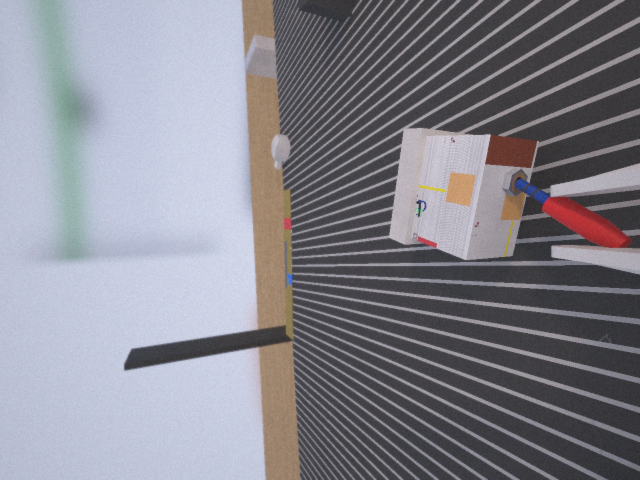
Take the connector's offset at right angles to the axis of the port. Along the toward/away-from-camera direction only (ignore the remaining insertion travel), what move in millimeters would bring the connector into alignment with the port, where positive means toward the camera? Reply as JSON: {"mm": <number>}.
{"mm": -1.3}

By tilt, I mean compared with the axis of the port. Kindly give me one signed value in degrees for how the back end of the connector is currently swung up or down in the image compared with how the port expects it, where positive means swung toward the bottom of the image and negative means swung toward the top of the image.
+22°
